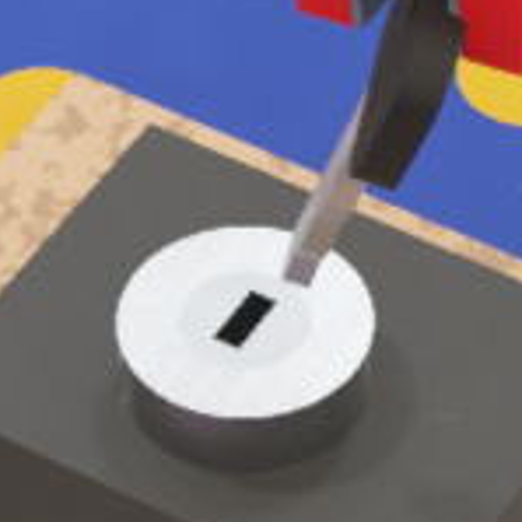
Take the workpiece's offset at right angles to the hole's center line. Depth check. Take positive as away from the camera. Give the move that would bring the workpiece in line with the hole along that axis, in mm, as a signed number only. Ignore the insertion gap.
+8.0

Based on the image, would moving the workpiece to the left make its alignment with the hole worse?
No

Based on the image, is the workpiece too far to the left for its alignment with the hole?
No

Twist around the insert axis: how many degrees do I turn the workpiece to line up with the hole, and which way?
20°, clockwise

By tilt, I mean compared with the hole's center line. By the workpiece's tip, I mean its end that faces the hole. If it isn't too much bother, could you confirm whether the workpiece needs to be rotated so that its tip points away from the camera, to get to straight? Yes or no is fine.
No

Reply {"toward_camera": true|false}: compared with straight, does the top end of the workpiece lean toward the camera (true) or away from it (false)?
{"toward_camera": true}

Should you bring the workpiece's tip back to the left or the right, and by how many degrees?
The right, 14°
